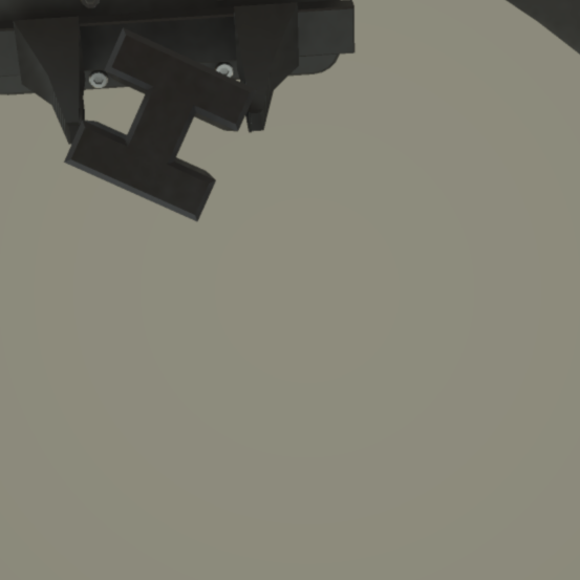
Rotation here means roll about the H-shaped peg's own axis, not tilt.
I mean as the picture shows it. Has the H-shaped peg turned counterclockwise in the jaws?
No

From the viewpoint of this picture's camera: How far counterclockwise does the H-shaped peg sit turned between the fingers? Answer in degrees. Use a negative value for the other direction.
-29

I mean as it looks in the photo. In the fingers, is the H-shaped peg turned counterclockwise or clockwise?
Clockwise

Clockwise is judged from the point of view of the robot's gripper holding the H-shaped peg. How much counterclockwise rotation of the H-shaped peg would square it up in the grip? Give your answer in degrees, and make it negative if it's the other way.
-29
